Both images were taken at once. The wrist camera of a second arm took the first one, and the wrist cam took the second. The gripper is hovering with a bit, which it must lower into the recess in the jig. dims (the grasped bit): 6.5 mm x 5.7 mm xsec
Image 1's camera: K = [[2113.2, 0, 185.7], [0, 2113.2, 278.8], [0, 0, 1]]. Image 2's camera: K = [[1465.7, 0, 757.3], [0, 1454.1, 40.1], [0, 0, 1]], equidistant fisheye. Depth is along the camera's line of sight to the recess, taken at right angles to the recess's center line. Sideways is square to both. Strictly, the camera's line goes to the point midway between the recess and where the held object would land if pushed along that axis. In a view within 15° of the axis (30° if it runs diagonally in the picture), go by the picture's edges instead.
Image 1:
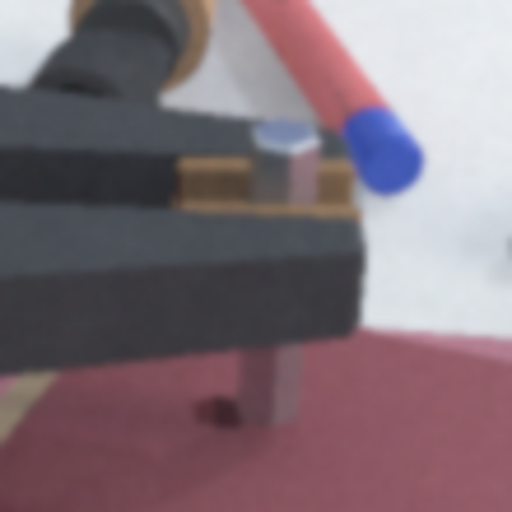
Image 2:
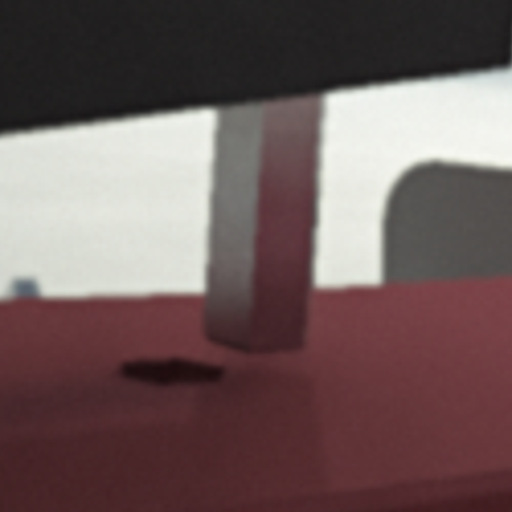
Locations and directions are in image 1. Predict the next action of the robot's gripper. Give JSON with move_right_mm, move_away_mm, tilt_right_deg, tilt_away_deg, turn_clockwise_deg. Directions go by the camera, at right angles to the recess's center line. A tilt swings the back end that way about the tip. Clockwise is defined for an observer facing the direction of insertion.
{"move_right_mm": -4.4, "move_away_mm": 2.3, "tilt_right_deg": 1, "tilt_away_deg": 5, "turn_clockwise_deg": -2}
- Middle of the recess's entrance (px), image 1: (222, 411)
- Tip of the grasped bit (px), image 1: (266, 412)
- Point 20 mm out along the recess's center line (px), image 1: (236, 232)
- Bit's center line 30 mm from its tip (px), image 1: (284, 145)
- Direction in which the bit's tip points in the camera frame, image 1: [-0.04, 0.85, 0.53]
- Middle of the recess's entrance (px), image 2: (169, 371)
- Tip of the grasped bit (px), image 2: (257, 339)
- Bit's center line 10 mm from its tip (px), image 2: (268, 162)
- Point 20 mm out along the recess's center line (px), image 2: (178, 2)
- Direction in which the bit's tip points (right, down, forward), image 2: [-0.11, 0.99, 0.05]
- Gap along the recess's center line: 2 mm
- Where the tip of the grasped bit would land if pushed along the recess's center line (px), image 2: (257, 370)
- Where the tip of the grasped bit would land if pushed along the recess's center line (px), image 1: (265, 427)

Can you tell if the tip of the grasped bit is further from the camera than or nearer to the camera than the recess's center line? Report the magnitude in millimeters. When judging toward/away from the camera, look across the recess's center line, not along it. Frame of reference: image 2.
Further, 1 mm
